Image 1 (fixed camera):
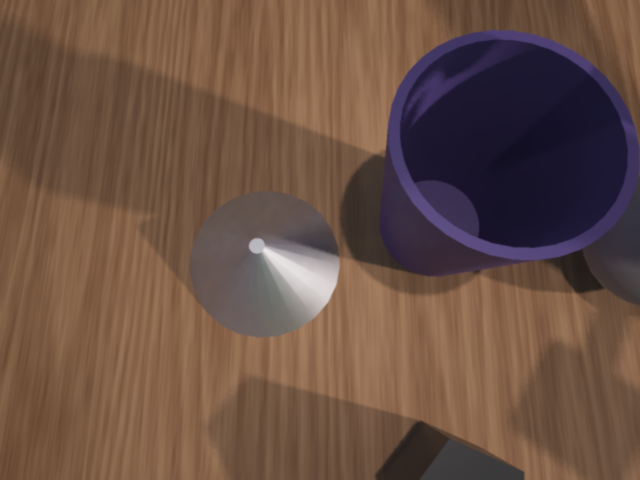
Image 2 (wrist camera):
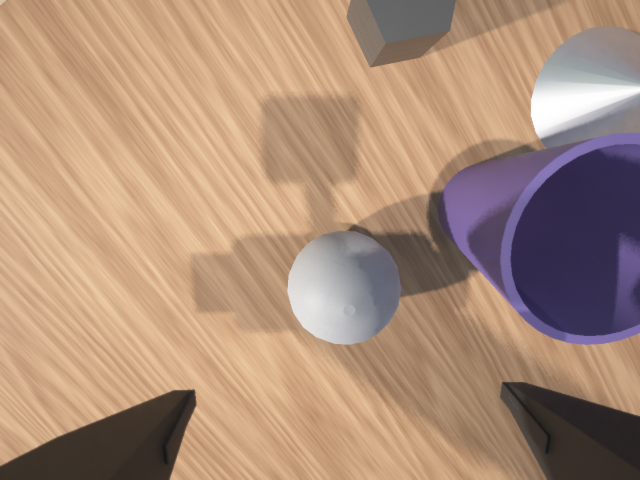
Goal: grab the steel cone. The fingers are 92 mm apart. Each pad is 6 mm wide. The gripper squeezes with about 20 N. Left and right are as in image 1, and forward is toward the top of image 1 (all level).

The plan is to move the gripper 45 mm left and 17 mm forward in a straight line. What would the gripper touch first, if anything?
Nothing
